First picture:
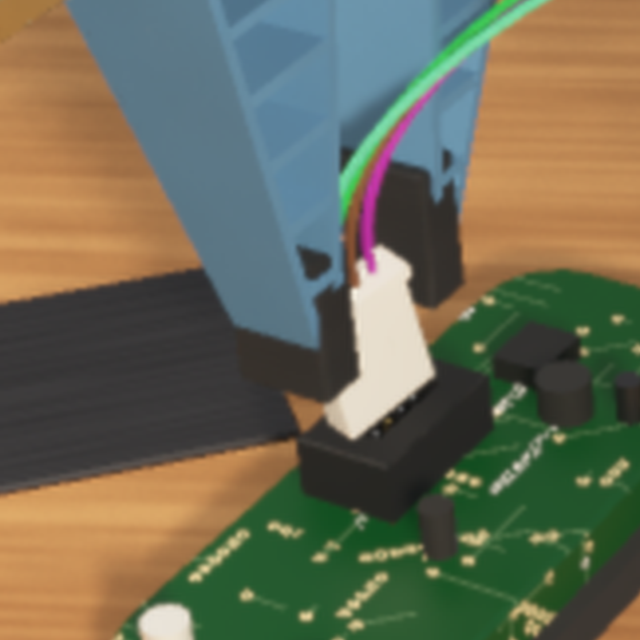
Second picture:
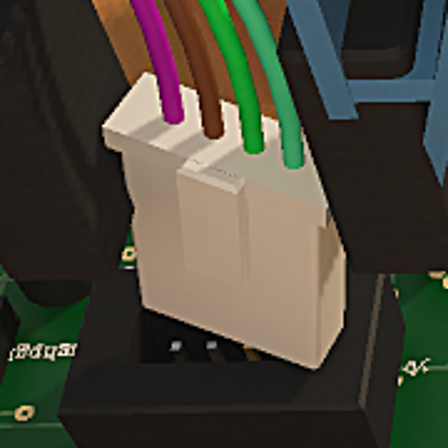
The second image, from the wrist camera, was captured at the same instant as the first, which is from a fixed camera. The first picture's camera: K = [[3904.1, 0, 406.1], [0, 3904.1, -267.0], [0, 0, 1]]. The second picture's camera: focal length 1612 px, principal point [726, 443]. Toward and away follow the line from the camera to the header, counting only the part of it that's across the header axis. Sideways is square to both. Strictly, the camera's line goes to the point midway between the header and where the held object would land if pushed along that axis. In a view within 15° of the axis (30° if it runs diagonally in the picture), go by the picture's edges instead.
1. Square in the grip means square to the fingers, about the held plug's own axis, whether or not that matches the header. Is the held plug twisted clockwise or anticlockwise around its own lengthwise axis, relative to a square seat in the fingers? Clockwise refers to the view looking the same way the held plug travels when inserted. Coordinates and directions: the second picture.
clockwise

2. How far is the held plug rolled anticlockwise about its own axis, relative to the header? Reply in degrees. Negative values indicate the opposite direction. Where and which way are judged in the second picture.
-17

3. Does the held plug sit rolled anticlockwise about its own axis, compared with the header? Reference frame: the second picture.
no

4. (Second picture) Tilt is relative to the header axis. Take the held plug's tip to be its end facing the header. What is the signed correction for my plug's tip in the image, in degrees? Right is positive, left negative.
12°

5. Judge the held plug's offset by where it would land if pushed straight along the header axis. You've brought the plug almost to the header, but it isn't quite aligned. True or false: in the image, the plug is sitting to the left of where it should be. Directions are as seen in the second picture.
False

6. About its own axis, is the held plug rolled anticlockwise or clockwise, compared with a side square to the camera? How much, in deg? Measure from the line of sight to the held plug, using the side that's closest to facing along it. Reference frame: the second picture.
28 degrees clockwise

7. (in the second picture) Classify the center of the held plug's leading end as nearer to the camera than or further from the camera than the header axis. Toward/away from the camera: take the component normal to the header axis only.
nearer

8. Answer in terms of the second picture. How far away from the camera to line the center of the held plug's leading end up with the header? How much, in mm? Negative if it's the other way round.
1
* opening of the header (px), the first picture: [393, 405]
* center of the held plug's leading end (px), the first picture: [381, 398]
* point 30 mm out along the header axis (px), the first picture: [371, 214]
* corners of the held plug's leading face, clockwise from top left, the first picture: [327, 422], [409, 357], [435, 375], [353, 441]
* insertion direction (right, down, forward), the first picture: [0.09, 0.91, 0.41]
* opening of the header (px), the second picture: [224, 333]
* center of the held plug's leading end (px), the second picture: [244, 315]
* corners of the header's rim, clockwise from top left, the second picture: [139, 307], [322, 304], [312, 360], [125, 363]
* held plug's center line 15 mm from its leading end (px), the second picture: [237, 190]
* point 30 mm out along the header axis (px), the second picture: [95, 57]
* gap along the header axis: 2 mm
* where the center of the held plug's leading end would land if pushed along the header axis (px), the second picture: [252, 333]
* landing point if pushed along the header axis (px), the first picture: [383, 413]

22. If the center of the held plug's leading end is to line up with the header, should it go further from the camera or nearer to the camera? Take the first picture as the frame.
further

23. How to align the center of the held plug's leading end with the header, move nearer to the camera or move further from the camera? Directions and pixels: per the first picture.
further

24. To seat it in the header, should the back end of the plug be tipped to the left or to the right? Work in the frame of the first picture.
right

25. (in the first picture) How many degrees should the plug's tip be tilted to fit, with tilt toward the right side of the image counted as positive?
-8°
